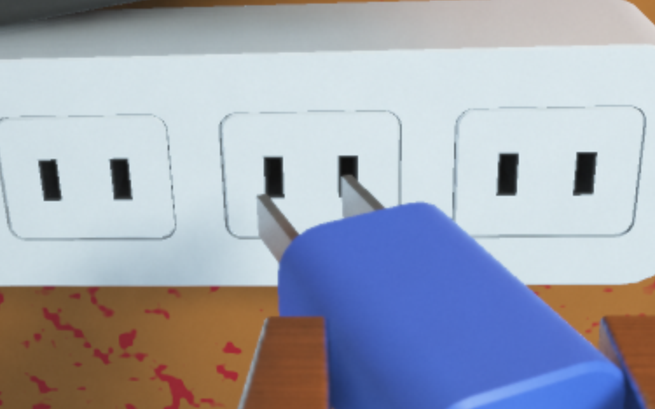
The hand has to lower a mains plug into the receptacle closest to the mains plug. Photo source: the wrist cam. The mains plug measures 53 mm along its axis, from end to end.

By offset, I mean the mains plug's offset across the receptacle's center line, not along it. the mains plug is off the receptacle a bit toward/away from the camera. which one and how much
toward, 12 mm
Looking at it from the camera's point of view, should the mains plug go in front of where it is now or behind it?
behind
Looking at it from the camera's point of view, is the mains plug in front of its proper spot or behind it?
front
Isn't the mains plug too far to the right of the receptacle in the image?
No
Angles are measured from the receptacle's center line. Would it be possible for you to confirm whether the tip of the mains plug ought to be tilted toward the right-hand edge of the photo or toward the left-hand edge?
It ought to be tilted toward the right-hand edge.
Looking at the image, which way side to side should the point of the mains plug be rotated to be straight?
Right
